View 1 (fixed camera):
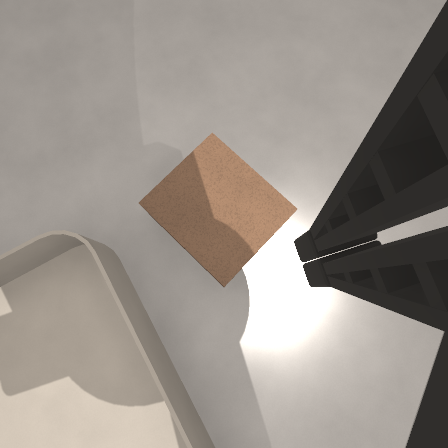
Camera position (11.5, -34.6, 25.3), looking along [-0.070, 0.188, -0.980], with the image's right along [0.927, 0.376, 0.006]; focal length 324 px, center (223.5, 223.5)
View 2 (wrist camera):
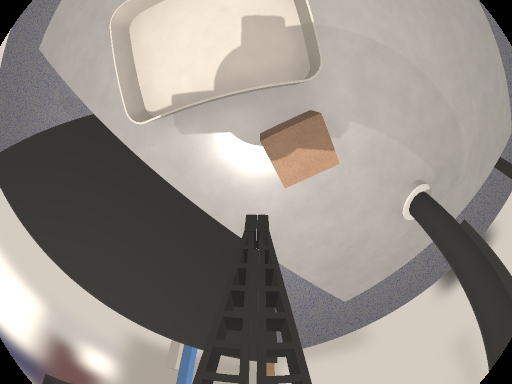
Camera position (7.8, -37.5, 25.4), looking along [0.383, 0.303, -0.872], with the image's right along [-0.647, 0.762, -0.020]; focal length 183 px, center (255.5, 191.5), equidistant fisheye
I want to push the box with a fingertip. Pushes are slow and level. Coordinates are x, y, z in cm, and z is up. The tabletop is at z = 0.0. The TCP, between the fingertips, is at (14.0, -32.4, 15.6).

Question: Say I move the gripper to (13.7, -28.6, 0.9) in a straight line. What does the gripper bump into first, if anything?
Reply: The box
